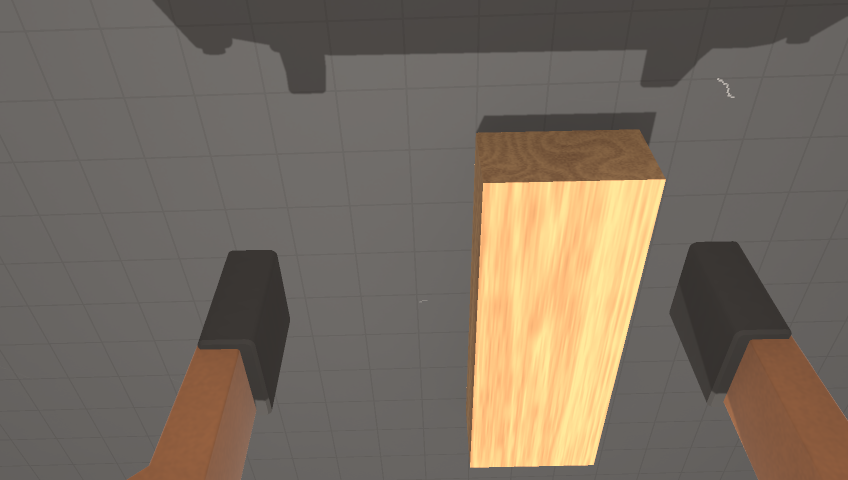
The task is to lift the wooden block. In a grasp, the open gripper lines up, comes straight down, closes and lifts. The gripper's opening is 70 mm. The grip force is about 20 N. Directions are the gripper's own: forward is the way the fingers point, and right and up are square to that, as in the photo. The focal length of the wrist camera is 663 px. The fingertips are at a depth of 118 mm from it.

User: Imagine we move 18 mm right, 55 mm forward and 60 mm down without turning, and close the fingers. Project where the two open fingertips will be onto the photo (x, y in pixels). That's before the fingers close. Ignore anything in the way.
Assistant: (400, 307) and (634, 302)

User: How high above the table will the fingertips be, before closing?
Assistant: 10 mm

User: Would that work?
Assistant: Yes.

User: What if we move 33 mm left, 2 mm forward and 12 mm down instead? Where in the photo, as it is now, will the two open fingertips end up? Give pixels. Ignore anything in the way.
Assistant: (121, 328) and (487, 321)

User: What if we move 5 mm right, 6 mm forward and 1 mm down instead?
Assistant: (314, 268) and (692, 261)

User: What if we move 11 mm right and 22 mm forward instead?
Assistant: (353, 212) and (697, 206)
